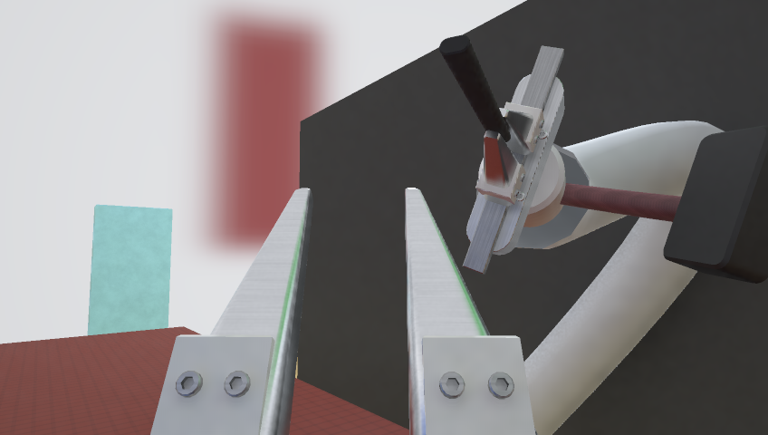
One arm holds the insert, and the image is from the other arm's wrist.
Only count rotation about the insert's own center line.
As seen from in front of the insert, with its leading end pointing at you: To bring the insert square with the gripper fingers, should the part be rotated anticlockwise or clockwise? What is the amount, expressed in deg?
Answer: clockwise, 21 degrees

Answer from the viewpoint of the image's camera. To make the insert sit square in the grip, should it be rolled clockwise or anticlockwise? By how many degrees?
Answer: clockwise, 21 degrees

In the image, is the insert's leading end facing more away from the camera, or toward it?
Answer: toward

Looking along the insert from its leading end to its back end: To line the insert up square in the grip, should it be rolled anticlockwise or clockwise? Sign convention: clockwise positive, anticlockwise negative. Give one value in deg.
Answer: 21
